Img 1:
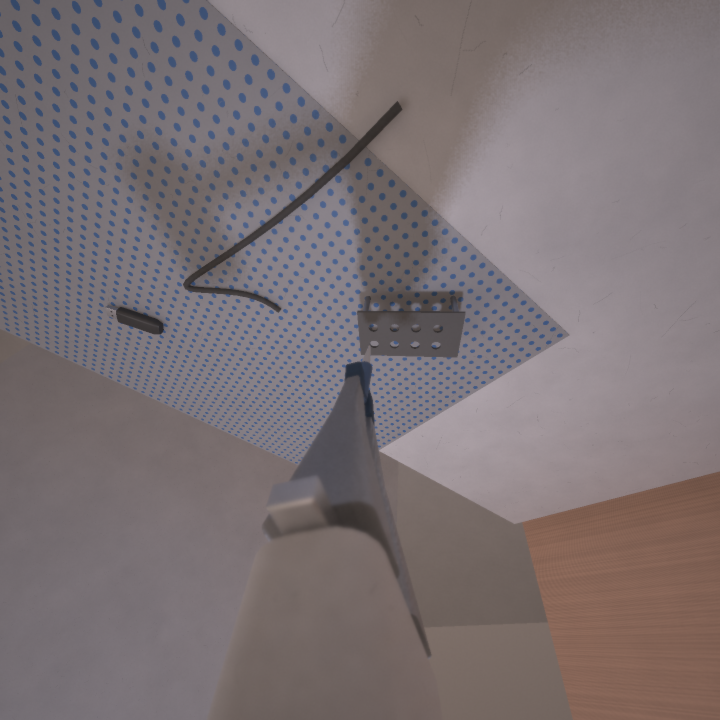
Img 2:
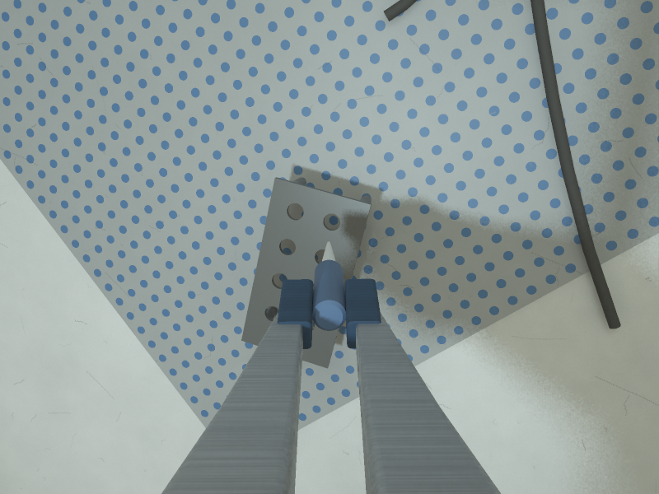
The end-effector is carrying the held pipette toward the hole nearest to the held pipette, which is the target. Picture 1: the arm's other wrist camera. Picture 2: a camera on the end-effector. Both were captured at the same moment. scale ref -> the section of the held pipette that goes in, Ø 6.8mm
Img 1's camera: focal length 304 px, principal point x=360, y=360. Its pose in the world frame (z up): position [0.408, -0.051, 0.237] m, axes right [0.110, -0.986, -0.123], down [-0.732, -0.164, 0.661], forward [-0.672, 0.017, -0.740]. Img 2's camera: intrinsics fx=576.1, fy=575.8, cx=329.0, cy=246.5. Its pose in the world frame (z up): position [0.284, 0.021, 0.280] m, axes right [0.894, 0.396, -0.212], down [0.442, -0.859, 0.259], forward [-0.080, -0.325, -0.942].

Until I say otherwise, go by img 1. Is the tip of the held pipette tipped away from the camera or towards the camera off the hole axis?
Away
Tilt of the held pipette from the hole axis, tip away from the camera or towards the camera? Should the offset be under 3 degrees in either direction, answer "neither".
Away
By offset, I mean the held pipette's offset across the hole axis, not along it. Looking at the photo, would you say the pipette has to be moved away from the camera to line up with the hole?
Yes
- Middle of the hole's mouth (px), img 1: x=373, y=327
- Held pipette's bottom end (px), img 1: x=369, y=346
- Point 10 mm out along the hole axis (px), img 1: x=372, y=335
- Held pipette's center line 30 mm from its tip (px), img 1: x=365, y=365
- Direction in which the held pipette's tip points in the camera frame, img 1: [0.12, -0.48, 0.87]
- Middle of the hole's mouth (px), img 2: x=331, y=222
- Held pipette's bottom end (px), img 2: x=328, y=243
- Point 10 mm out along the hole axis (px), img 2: x=326, y=227
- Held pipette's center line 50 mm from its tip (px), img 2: x=329, y=293
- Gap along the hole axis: 30.9 mm
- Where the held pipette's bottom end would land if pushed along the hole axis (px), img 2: x=343, y=225
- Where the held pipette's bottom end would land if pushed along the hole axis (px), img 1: x=373, y=322
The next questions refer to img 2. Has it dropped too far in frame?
Yes
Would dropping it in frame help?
No
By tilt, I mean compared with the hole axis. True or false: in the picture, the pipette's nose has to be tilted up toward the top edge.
False
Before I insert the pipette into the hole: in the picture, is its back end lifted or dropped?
Dropped
